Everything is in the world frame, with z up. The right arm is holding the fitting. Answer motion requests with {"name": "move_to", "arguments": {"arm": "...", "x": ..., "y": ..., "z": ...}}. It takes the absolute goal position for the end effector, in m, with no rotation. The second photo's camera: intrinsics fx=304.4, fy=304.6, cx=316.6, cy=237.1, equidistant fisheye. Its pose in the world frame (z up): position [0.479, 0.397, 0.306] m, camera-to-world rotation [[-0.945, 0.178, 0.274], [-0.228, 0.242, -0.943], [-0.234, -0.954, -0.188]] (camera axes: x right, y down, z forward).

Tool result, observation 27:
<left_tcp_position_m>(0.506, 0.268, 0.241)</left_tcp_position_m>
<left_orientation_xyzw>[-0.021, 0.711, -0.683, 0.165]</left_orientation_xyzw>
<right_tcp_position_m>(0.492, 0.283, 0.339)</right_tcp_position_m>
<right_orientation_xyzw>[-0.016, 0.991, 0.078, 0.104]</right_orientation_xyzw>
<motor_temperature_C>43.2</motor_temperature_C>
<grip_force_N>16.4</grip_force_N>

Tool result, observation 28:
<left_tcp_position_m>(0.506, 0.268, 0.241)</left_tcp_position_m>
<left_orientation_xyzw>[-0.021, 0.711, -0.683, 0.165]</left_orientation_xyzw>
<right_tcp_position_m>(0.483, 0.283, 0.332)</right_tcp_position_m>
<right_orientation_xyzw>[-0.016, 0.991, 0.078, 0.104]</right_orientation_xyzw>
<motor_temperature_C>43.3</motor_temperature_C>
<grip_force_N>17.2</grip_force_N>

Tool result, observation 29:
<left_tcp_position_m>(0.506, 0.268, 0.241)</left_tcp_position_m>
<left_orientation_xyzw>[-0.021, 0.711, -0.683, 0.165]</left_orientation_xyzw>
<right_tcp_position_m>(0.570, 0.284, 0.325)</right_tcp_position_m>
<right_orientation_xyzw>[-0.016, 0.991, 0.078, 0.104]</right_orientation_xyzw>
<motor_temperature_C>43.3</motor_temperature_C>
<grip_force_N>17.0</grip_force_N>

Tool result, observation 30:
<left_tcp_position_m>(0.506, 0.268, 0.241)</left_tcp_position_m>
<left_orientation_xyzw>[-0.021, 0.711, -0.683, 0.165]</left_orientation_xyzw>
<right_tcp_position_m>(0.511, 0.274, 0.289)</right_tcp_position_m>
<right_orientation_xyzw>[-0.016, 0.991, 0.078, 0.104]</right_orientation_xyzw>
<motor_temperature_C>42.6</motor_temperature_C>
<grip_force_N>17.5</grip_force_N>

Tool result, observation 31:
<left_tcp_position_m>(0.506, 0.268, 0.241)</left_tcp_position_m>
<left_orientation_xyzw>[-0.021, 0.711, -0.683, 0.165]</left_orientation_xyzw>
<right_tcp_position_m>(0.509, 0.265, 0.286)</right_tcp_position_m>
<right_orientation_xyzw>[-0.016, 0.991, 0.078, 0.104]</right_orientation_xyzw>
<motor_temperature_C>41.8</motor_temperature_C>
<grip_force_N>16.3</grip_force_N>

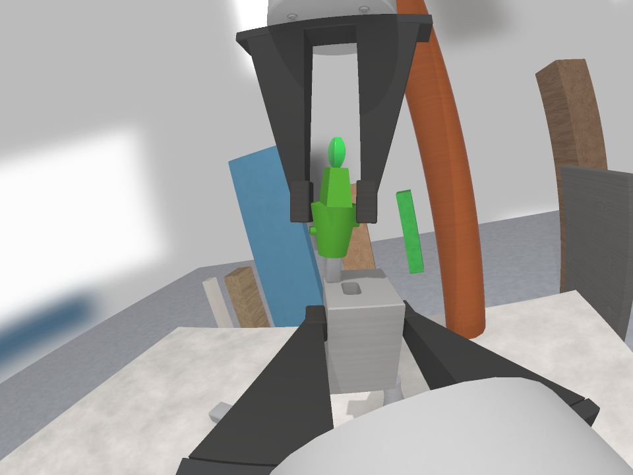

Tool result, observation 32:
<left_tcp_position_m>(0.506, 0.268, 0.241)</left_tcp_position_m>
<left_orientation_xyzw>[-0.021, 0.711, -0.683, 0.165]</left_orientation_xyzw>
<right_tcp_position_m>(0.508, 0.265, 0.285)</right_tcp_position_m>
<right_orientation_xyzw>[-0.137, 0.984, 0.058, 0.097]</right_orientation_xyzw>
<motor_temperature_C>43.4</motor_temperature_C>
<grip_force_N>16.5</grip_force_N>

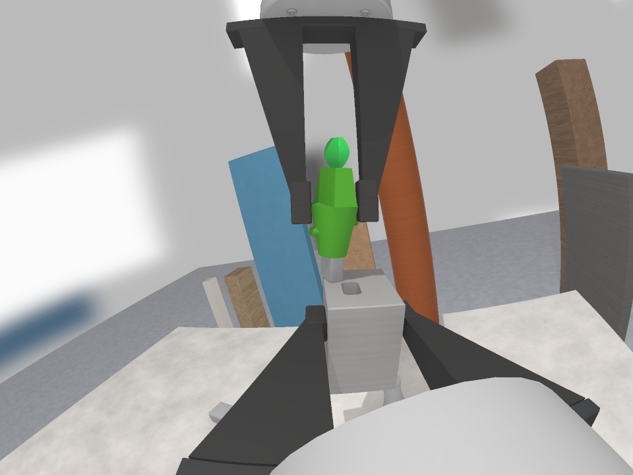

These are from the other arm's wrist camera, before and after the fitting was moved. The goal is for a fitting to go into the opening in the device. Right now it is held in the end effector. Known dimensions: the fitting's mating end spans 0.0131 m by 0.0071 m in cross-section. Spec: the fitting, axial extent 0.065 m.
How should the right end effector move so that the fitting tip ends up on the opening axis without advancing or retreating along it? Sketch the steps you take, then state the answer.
Now at (0.508, 0.265, 0.285)
Move by (-0.011, 0.011, -0.002)
x: 0.508 - 0.011 = 0.497
y: 0.265 + 0.011 = 0.276
z: 0.285 - 0.002 = 0.283
So: {"name": "move_to", "arguments": {"arm": "right", "x": 0.497, "y": 0.276, "z": 0.283}}
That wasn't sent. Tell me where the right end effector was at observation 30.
(0.511, 0.274, 0.289)
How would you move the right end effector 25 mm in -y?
{"name": "move_to", "arguments": {"arm": "right", "x": 0.508, "y": 0.240, "z": 0.285}}
